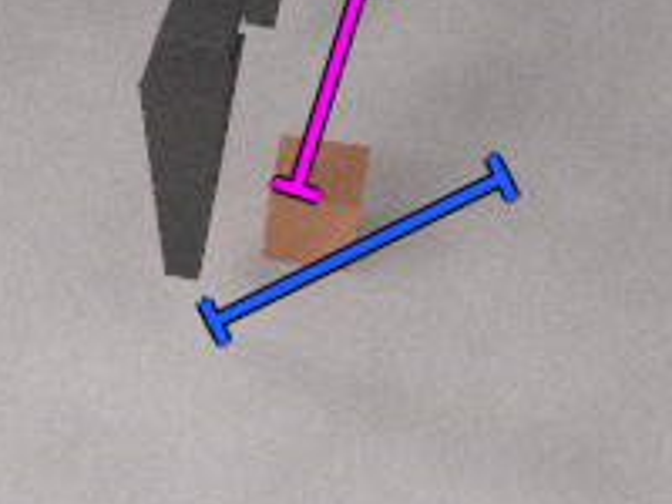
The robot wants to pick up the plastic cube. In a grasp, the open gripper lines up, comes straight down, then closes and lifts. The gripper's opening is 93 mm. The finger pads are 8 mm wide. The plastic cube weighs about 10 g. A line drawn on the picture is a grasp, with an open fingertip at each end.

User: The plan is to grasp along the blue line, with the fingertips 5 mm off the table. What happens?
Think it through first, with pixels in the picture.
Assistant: Open fingertips: [214, 321] and [502, 177]
Way in: clear.
The fingers overlap it by 18 mm from their tips.
They meet a corner or a slope.
That's too steep for friction to hold.
Answer: It slips out as the fingers close.
